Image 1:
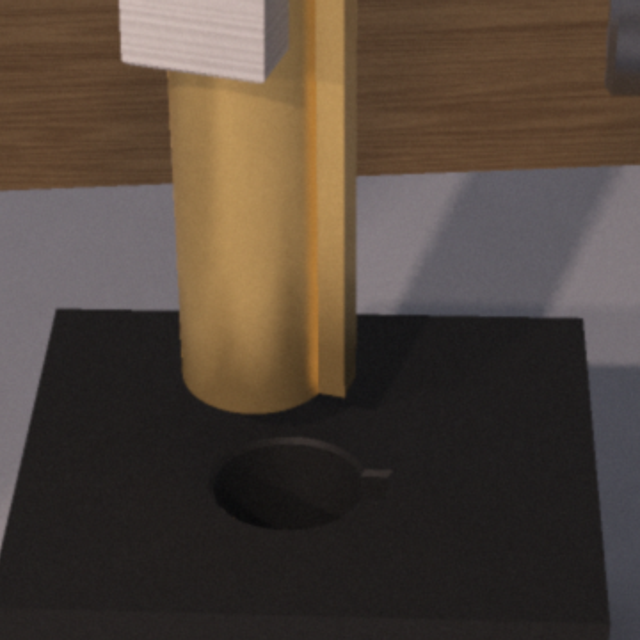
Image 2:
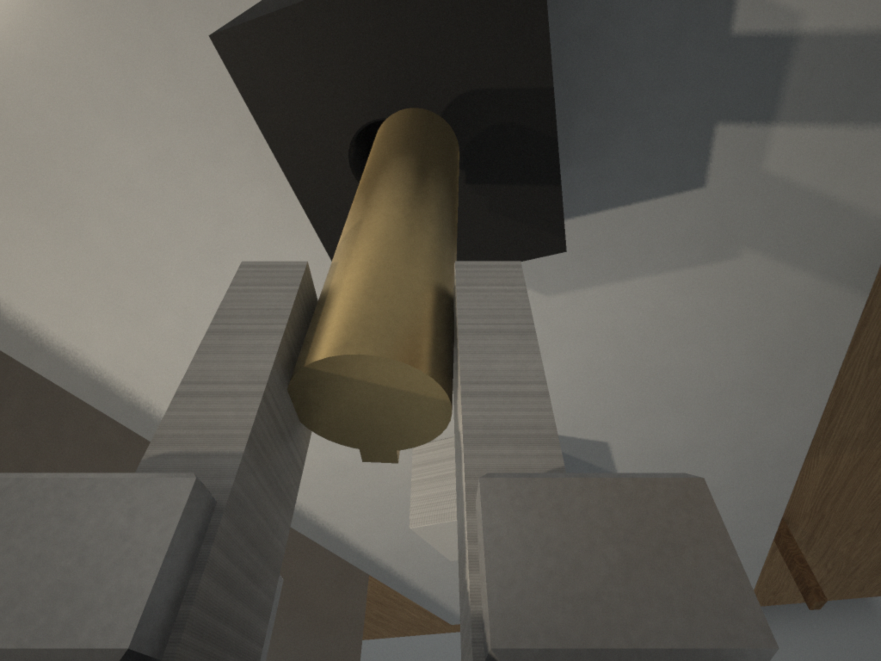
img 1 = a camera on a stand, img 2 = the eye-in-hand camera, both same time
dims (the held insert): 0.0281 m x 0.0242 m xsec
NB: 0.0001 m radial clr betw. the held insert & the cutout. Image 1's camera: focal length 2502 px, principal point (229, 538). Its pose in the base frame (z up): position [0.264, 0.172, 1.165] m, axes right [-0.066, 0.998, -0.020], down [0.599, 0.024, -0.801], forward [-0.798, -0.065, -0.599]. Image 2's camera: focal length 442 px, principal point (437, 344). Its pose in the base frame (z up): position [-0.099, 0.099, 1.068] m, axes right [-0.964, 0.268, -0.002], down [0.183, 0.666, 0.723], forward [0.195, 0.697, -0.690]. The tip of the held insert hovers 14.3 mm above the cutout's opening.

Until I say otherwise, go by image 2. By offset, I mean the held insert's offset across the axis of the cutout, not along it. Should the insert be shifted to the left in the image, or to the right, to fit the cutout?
It should be shifted to the left.
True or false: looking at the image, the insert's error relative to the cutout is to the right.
True
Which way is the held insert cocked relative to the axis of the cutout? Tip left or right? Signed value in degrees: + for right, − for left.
+2
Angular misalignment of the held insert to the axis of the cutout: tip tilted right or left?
Right
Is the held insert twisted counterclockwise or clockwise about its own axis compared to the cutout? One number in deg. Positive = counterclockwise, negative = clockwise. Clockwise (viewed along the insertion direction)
-16
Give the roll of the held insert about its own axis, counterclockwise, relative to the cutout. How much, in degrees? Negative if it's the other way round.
-16
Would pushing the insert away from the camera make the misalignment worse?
No
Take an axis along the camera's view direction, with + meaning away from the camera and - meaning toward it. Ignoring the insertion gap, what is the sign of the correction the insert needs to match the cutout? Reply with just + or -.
+
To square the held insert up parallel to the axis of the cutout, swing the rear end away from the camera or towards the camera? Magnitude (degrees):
Towards, 1 degree
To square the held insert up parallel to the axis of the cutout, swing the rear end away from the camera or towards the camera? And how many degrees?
Towards, 1 degree
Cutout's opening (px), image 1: (288, 482)
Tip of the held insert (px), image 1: (256, 369)
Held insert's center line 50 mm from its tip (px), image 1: (249, 98)
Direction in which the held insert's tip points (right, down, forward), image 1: [0.03, 0.77, 0.63]
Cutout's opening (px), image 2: (389, 161)
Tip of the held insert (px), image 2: (416, 153)
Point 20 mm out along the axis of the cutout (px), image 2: (384, 191)
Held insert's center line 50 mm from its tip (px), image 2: (397, 257)
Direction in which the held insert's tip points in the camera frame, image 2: [0.05, -0.73, 0.69]
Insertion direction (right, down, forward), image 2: [0.00, -0.72, 0.69]
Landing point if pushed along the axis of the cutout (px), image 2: (418, 133)
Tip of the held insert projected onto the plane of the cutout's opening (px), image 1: (257, 441)
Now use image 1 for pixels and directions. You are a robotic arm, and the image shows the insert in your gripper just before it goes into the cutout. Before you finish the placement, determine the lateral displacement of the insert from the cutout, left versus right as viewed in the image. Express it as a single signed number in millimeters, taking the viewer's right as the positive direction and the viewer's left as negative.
-4.9 mm
